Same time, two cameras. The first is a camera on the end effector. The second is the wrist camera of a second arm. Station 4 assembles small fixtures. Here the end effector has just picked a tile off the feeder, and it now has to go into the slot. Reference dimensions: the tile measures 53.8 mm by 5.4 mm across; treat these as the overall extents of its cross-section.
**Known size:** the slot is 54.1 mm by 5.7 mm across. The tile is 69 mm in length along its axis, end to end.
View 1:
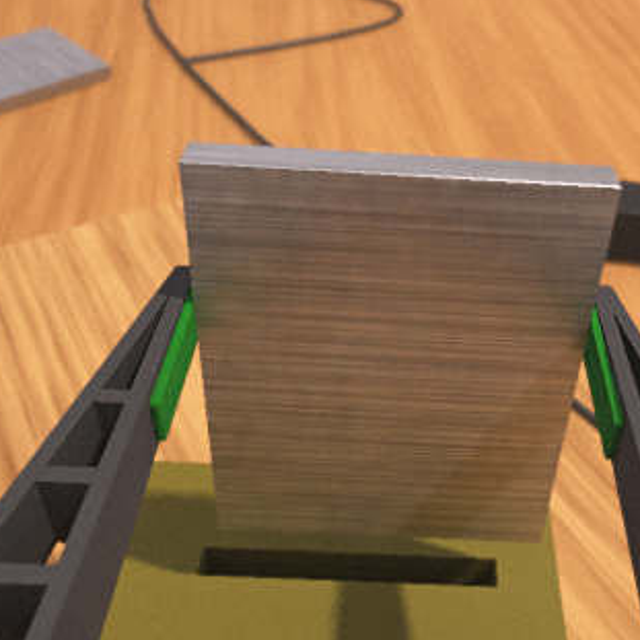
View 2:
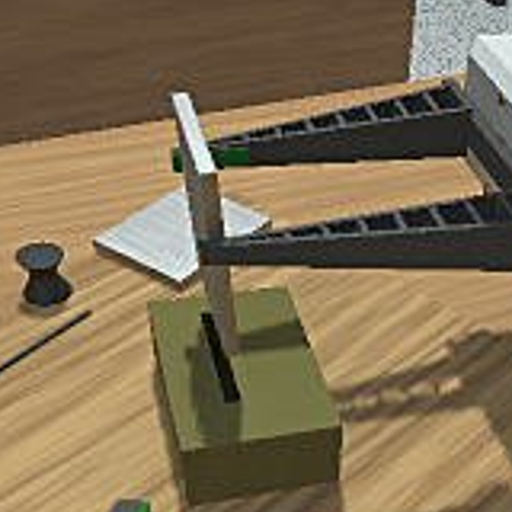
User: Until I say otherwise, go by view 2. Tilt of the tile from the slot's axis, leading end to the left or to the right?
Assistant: right
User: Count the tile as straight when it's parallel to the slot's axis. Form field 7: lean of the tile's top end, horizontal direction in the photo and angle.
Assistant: Left, 4°
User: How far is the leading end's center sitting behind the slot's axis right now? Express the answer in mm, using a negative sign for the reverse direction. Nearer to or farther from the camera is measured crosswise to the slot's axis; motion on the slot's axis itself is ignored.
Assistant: 5.6
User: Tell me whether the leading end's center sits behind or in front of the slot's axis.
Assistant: behind
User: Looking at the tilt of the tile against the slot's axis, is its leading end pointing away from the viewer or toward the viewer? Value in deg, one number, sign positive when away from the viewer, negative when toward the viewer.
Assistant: 0
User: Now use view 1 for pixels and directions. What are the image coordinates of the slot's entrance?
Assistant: [348, 566]
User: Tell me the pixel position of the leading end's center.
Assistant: [380, 523]
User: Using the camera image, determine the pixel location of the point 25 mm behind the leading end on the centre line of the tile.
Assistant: [387, 417]
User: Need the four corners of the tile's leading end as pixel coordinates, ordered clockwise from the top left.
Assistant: [225, 503], [536, 517], [540, 544], [218, 529]
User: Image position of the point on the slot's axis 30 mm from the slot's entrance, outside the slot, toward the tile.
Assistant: [349, 461]
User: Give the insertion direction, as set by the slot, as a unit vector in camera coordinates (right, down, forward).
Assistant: [-0.05, 0.79, 0.62]
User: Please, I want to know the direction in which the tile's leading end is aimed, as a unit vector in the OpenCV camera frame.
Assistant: [-0.06, 0.82, 0.57]
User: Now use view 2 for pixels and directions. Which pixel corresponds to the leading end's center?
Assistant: [218, 311]
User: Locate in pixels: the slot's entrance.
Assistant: [219, 354]
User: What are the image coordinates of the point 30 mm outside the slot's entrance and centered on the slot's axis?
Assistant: [215, 287]
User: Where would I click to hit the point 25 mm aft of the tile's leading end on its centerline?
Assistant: [210, 252]
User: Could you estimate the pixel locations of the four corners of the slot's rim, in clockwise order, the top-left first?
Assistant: [200, 313], [214, 311], [241, 400], [225, 403]
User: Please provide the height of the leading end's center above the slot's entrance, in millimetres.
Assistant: 15.8
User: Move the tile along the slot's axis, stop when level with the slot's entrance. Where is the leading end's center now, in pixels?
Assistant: [221, 345]
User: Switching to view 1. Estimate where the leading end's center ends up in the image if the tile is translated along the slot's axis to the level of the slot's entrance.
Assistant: [378, 575]
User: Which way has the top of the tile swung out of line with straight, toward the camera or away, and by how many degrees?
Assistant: Away from the camera, 4°
